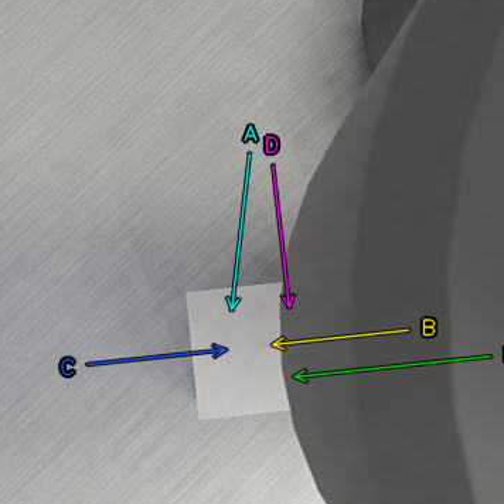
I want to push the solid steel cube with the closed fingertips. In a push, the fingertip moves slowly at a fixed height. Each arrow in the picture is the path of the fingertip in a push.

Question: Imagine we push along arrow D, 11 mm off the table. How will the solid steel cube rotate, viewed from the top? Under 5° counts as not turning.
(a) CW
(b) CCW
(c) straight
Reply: a
